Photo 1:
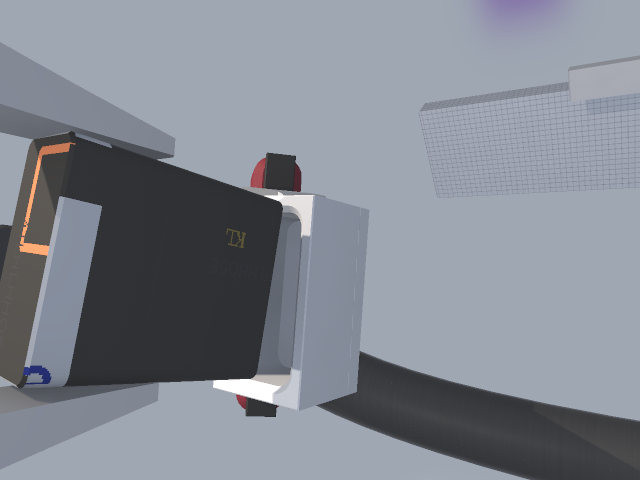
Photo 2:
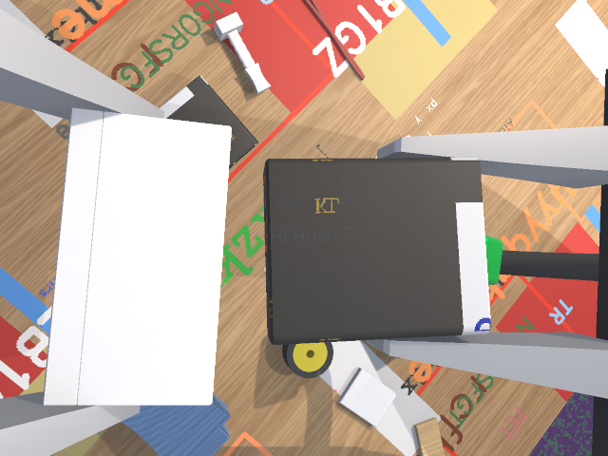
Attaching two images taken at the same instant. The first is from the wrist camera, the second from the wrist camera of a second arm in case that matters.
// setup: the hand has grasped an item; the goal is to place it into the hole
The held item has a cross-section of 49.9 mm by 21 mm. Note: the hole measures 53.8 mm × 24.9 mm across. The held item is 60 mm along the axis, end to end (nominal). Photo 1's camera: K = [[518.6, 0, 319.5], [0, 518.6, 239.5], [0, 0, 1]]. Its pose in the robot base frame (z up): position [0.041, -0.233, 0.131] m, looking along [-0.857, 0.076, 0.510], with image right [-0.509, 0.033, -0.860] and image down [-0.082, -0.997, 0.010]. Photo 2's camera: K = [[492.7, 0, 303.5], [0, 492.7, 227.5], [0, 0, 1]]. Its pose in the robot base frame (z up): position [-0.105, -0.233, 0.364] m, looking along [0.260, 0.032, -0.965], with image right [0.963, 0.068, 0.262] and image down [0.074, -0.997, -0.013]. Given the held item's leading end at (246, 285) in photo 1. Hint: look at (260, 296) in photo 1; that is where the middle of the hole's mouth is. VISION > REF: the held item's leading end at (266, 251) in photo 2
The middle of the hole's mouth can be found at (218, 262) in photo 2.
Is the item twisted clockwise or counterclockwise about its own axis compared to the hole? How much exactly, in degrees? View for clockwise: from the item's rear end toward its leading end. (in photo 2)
2° clockwise

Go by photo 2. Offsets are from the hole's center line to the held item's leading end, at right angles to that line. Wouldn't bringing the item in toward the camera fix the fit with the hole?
Yes

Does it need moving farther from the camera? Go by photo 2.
No.

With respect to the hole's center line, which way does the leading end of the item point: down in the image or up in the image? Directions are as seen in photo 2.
Down

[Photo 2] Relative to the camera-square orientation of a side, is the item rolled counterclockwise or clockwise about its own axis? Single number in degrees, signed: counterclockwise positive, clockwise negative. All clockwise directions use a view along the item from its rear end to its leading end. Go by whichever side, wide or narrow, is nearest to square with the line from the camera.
-3

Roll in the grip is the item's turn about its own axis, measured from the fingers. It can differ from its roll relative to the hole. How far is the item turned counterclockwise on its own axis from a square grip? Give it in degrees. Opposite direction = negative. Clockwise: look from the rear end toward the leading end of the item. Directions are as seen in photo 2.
-3

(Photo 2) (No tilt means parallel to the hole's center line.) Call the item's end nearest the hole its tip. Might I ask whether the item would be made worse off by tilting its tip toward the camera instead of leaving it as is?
No

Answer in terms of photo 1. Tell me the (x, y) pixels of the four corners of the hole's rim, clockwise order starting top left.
(238, 211), (298, 211), (285, 389), (224, 375)

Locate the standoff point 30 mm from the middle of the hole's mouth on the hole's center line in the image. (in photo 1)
(188, 297)

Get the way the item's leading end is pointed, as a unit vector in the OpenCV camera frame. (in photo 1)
[0.62, 0.17, 0.76]

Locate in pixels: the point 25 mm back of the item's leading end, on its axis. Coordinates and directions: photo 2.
(353, 249)

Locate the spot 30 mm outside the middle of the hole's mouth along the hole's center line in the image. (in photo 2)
(327, 268)

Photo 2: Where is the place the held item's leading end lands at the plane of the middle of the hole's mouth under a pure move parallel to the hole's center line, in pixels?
(218, 248)

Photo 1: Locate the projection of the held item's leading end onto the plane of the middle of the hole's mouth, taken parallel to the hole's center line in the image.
(275, 285)

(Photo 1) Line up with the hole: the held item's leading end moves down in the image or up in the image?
Down
